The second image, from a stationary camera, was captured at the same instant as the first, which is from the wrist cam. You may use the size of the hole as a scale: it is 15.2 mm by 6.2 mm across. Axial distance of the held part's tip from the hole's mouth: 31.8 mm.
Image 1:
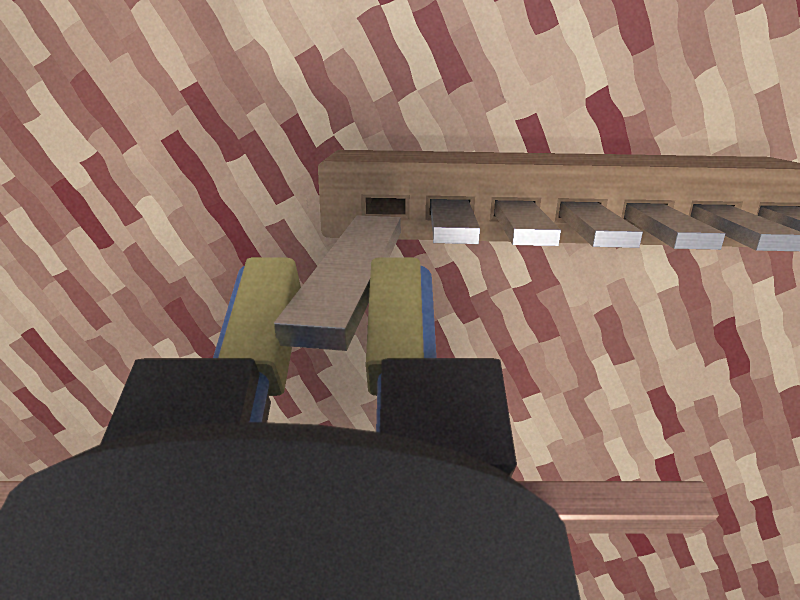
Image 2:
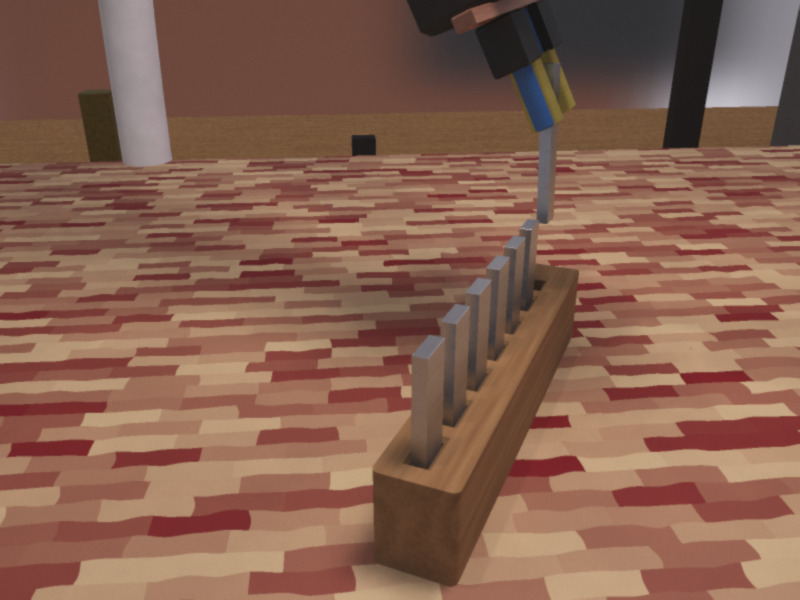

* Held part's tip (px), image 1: (378, 224)
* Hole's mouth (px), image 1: (385, 207)
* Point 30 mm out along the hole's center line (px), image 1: (379, 227)
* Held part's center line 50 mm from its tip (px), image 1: (337, 292)
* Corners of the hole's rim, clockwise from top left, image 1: (365, 198), (405, 199), (405, 215), (365, 214)
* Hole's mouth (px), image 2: (536, 282)
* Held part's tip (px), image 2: (545, 220)
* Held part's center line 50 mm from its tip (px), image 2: (549, 110)
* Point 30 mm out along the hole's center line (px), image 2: (541, 224)
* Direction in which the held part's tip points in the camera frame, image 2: [0.02, 0.95, 0.30]
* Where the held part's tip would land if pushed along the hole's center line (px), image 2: (539, 283)
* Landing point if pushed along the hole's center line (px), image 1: (385, 202)
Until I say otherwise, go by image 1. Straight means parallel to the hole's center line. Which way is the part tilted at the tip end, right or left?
Right
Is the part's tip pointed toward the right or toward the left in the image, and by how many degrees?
Toward the right, 6.3°
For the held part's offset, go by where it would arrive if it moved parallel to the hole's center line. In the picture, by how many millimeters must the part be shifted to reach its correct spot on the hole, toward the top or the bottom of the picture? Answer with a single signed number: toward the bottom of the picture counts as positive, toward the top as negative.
+1.7 mm
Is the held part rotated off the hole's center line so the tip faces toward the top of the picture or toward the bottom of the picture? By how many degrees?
Up, 3.6°
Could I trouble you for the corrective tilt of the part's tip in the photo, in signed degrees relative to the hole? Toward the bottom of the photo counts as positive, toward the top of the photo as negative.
+3.6°
